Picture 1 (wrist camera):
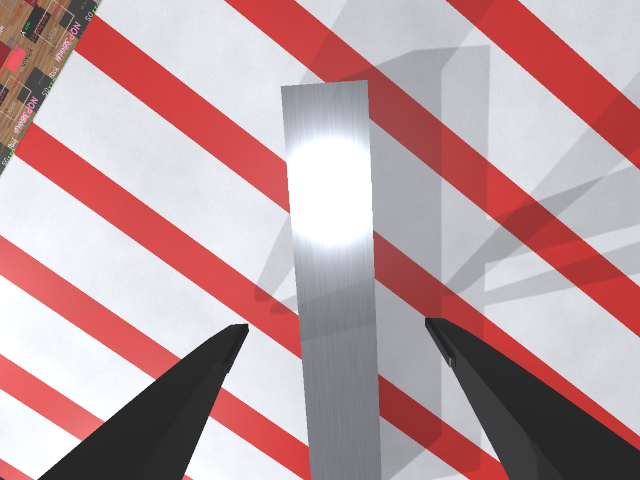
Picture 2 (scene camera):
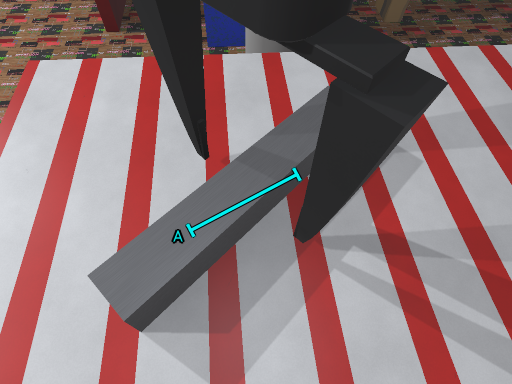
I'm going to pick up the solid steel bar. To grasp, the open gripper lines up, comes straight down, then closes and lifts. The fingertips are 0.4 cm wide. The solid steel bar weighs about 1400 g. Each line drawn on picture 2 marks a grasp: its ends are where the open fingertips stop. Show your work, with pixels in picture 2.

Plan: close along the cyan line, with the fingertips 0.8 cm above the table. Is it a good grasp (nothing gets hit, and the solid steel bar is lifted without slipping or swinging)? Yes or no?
Open fingertips: (190, 230) and (296, 174)
Way in: a finger hits the solid steel bar at (302, 151).
Answer: No
